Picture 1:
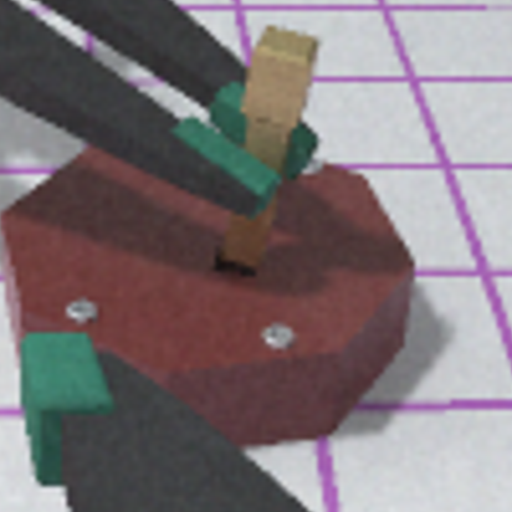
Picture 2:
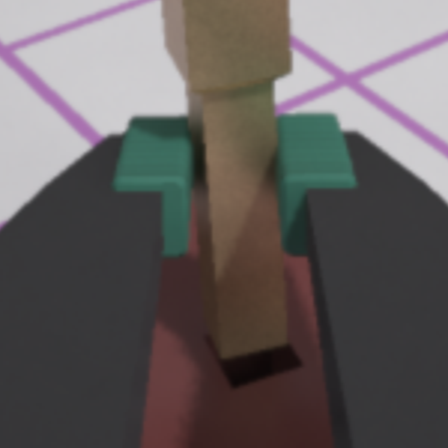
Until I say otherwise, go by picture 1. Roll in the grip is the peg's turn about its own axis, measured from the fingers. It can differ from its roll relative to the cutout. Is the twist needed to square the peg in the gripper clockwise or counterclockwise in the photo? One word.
clockwise

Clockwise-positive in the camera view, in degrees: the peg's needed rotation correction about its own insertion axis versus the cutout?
-6°

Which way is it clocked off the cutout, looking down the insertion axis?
Clockwise

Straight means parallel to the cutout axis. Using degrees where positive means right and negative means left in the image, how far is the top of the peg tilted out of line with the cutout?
7°

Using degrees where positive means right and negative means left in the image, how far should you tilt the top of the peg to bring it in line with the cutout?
-7°

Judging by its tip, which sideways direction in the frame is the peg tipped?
Left

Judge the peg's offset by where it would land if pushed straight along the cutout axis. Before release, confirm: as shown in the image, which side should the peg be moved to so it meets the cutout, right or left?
Left
